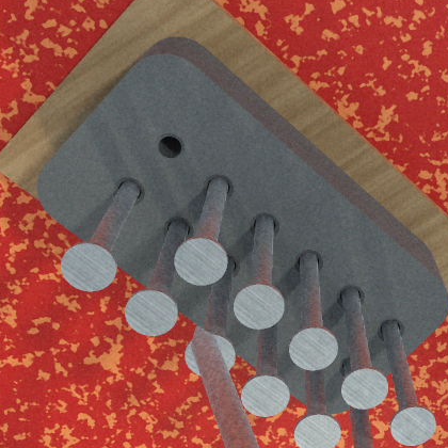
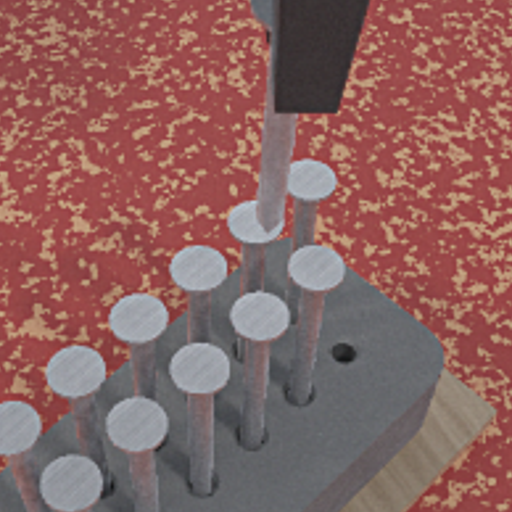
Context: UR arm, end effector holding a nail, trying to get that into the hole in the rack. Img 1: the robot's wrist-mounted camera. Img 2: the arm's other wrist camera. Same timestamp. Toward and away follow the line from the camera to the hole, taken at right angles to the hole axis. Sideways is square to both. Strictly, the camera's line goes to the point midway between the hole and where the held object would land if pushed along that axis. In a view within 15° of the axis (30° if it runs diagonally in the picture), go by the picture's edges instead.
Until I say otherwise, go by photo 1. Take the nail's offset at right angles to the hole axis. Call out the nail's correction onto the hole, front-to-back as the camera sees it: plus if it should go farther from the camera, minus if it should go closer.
-13.4 mm

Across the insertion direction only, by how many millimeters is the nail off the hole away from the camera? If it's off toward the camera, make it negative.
+13.4 mm

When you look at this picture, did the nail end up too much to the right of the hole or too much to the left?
right

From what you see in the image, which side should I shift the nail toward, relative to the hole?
The left

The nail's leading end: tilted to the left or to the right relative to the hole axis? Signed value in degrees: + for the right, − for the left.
-14

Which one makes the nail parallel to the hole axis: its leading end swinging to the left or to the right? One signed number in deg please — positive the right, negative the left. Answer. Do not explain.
14
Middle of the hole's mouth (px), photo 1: (169, 148)
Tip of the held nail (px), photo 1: (197, 327)
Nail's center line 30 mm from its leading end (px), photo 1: (232, 421)
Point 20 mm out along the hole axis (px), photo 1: (156, 176)
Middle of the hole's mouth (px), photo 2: (344, 350)
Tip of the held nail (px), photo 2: (268, 231)
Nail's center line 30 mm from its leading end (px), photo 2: (278, 141)
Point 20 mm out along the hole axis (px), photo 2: (355, 293)
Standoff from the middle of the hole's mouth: 50.2 mm
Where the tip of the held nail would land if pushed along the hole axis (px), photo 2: (256, 390)
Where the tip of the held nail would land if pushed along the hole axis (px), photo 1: (219, 223)

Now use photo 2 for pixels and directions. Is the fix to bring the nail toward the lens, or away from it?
Away from the lens, 12.1 mm.

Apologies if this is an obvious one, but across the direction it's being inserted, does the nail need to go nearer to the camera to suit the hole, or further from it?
further
